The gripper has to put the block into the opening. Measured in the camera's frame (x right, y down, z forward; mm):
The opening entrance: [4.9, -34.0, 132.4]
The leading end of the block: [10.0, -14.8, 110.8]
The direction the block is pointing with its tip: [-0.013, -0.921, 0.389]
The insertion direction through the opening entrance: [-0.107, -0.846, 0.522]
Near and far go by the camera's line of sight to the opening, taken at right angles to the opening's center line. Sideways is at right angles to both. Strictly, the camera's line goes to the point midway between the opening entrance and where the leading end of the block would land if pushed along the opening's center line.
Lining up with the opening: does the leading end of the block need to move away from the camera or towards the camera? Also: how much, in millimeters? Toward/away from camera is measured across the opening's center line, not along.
8 mm away
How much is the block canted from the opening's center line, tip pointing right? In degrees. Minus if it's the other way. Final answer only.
+6.8
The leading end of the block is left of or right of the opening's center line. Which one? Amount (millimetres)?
4 mm right
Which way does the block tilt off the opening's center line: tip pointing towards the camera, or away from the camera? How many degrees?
7.7° towards
